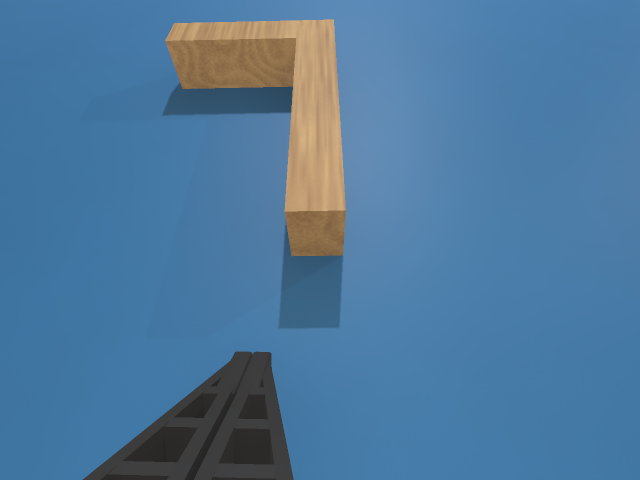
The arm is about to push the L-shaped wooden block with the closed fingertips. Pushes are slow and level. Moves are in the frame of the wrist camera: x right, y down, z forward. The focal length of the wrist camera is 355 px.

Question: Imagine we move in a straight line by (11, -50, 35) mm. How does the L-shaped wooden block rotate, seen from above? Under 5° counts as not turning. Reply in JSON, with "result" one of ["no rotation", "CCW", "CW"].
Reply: {"result": "no rotation"}

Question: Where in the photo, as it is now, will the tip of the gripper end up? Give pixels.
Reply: (293, 221)
